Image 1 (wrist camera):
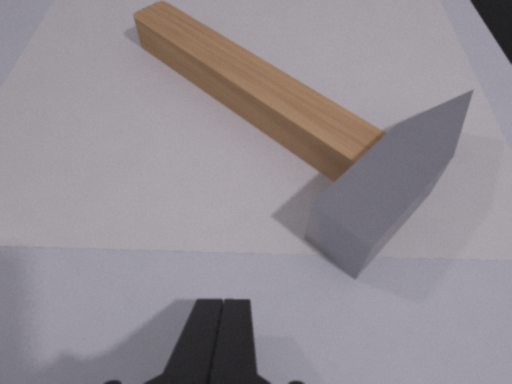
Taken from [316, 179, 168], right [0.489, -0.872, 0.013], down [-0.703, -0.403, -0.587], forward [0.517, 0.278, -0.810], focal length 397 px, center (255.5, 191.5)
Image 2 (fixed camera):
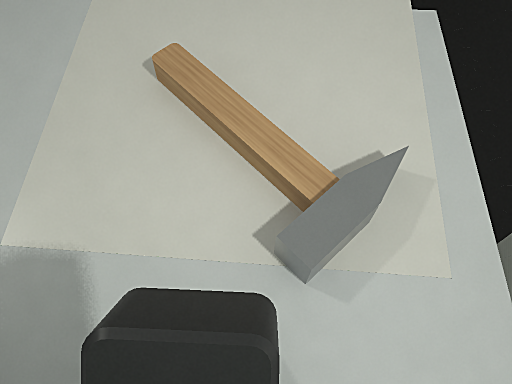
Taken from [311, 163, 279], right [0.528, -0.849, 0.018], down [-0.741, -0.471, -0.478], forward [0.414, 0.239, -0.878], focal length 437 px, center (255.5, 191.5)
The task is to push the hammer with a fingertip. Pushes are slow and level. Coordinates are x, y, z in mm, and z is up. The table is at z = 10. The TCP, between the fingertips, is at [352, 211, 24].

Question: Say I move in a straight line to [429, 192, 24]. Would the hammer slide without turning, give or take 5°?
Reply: Yes.

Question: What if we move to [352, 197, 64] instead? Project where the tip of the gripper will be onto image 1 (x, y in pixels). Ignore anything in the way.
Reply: [258, 298]

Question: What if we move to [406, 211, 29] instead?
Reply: [289, 207]

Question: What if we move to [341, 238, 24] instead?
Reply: [145, 309]

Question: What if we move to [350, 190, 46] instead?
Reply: [274, 337]

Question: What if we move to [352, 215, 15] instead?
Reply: [215, 322]
